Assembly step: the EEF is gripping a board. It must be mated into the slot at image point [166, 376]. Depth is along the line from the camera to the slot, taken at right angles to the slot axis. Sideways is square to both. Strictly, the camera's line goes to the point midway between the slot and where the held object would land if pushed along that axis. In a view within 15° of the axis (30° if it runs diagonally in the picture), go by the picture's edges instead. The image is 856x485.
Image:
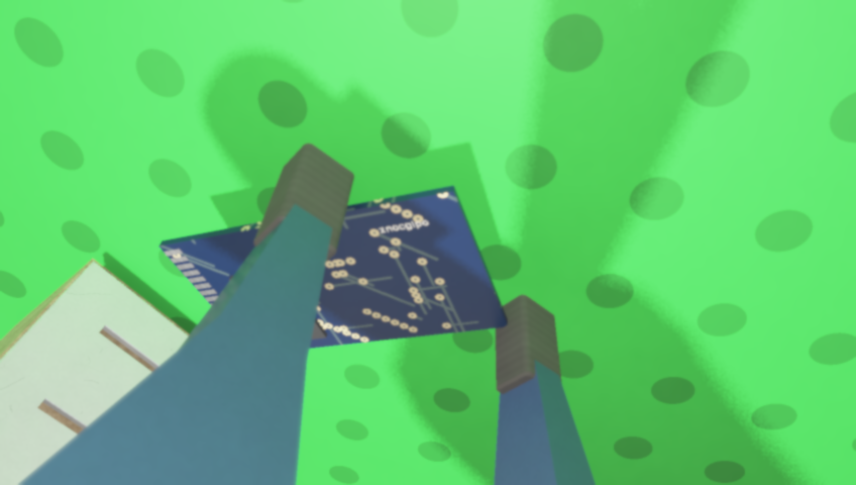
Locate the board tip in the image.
(211, 302)

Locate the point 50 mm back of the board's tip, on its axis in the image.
(434, 270)

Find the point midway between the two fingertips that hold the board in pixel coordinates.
(431, 248)

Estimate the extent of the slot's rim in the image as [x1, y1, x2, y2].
[98, 324, 226, 424]

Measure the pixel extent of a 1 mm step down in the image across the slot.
4.1

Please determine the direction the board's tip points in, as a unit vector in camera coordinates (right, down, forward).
[-0.94, 0.15, 0.31]

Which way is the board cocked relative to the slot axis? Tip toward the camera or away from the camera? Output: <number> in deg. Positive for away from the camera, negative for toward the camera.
-9

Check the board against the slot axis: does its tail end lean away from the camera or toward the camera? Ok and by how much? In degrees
away, 9 degrees

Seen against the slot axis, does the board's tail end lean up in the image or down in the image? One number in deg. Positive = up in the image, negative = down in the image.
-20

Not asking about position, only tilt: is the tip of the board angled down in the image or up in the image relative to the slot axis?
up

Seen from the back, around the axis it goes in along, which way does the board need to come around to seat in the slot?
Clockwise

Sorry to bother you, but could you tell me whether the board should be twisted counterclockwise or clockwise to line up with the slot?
Clockwise

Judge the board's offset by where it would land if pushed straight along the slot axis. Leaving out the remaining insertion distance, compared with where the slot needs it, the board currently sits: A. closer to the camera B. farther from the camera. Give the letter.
A

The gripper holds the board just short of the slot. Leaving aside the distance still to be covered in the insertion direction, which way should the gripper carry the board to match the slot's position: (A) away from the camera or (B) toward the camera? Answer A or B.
A
